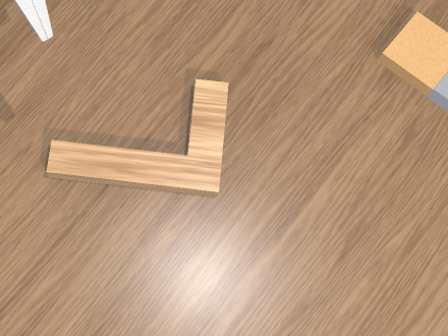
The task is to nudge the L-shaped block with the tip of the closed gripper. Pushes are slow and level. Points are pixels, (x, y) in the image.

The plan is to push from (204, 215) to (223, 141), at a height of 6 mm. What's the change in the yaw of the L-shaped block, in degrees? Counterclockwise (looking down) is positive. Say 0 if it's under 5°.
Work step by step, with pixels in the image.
In the image, it goes mostly up.
The center of mass is at (158, 153).
The push's line passes right of the center of mass.
Pushing up, right of the center of mass, turns it counterclockwise.
Answer: 34
